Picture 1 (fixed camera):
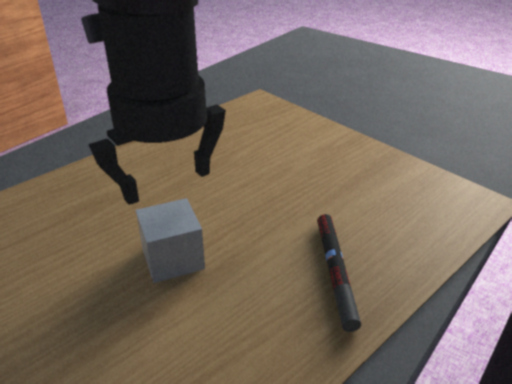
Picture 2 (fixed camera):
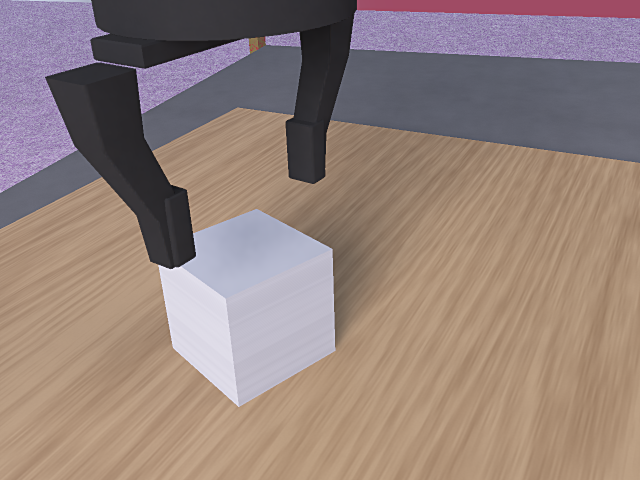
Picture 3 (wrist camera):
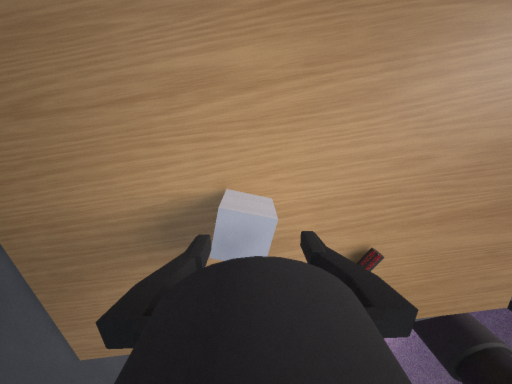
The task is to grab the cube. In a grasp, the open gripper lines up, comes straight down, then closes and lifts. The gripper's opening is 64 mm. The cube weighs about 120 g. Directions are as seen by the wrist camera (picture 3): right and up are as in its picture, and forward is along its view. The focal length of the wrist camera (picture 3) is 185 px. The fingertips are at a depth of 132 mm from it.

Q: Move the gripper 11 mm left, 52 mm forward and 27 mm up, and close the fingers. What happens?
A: It slips out as the fingers close.

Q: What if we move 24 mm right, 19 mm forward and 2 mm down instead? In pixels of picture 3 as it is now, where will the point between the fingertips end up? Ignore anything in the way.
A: (285, 235)

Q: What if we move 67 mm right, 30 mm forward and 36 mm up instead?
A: (332, 190)

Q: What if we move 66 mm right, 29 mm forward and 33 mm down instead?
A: (331, 269)

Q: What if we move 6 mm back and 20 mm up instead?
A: (255, 213)
